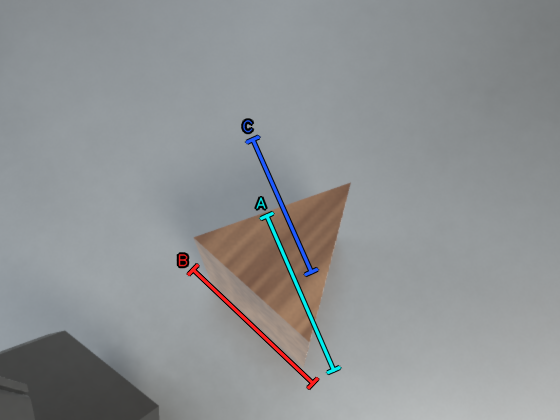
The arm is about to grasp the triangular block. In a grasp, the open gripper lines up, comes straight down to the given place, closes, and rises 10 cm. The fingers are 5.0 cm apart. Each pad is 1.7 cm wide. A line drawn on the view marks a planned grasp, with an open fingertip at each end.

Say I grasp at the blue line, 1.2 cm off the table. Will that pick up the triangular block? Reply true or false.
false
